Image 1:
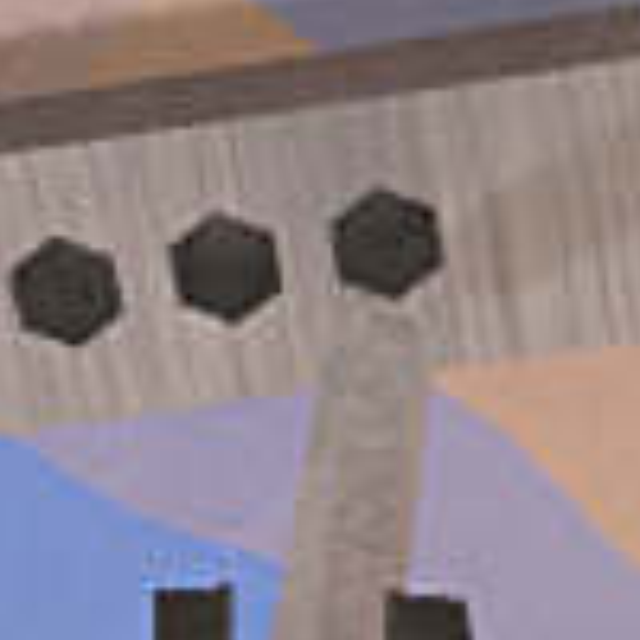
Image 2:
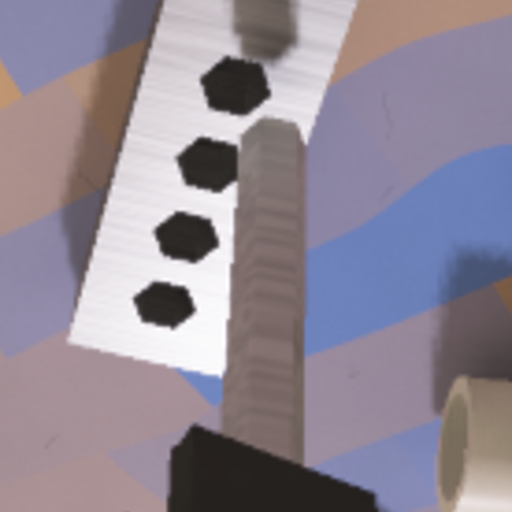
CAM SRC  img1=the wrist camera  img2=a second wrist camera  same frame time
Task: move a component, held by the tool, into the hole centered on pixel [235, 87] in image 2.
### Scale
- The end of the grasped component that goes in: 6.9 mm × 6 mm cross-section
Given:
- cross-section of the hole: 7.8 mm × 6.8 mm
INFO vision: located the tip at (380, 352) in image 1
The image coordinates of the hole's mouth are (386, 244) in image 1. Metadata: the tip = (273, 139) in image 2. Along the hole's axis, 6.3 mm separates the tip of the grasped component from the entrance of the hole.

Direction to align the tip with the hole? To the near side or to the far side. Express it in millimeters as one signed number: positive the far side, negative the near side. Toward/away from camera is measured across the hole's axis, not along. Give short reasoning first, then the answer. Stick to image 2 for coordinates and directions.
Image 2: tip at (273, 139), hole at (235, 87)
Image 1: tip at (380, 352), hole at (386, 244)
Let g be the gap along the axis, d the offset away from image 2's camera, and s the offset to the right in image 2
s ≈ 3.9 mm
In image 2 it looks 5.1 mm out along the axis: 0.53 g + 0.85 d - 0.02 s = 5.1
In image 1 it looks -0.4 mm across the axis (right is positive): -0.92 d + 0.4 s = -0.4
Solving: g = 6.4 mm, d = 2.1 mm
Answer: -2.1
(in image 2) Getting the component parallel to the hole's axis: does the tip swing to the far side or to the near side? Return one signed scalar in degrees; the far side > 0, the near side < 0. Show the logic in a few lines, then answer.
If it were straight, the component would be seen about 34° from end-on
It's seen about 38° from end-on
Its rear end leans 38 - 34 = 4° to the far side, so its tip points to the near side
Answer: 4
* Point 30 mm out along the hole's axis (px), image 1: (388, 456)
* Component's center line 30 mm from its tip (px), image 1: (344, 583)
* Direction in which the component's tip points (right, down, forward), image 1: [0.05, -0.55, 0.83]
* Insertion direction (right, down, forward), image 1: [-0.02, -0.54, 0.84]
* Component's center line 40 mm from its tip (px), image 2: (261, 443)
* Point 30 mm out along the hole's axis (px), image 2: (228, 271)
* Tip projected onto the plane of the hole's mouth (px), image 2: (273, 105)
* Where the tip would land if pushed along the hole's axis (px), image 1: (380, 310)
